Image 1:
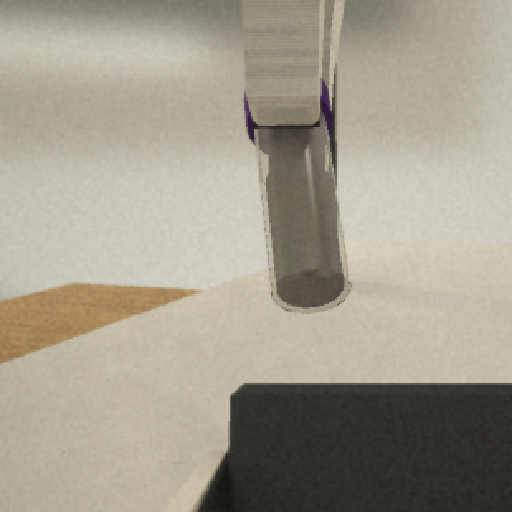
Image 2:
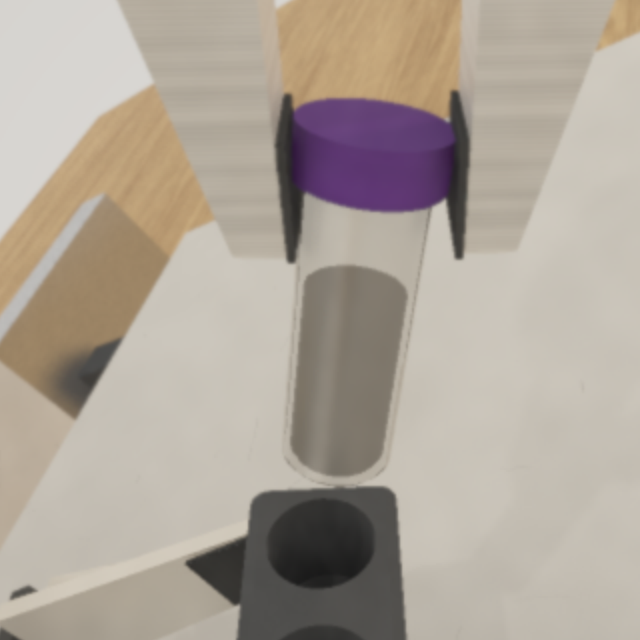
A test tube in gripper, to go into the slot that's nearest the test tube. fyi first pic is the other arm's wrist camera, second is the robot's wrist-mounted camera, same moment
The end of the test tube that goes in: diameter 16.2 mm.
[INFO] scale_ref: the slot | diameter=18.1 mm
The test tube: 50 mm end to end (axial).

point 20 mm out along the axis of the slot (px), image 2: (312, 458)
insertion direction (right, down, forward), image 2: [0.01, 0.77, 0.63]
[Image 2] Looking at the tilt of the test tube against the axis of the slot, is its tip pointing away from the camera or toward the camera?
toward
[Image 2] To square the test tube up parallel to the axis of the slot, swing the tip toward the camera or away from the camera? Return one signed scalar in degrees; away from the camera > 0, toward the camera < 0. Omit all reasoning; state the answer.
6.8
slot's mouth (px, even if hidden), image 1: (310, 394)
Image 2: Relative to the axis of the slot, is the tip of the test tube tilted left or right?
left
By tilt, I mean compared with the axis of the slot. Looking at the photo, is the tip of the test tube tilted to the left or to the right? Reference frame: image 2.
To the left.
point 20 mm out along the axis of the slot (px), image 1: (311, 293)
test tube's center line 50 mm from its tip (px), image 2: (376, 123)
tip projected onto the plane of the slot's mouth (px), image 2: (342, 539)
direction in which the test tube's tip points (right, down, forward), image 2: [-0.13, 0.85, 0.52]
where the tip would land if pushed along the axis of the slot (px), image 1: (310, 397)
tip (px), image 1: (311, 296)
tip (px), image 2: (335, 453)
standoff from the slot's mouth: 20.7 mm
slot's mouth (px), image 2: (321, 541)
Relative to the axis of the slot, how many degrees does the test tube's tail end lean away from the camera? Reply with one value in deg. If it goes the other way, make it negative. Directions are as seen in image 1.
8.8
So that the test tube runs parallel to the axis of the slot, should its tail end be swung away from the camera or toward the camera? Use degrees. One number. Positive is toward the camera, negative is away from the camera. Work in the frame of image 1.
8.8
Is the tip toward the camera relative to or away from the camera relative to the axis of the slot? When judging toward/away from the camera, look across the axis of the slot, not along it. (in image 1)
away
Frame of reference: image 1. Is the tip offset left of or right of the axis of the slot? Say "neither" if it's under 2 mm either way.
neither
